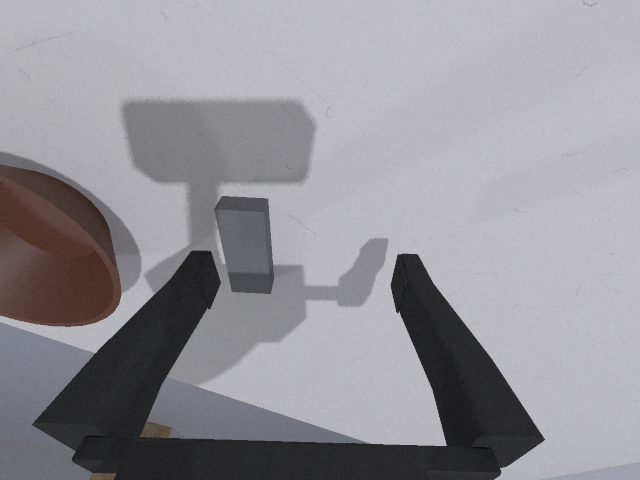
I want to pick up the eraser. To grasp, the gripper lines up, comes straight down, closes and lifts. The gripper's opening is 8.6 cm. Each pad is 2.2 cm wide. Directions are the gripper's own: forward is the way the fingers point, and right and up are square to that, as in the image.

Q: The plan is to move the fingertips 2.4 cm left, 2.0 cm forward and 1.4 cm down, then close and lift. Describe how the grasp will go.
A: It's held firmly, and lifts cleanly.
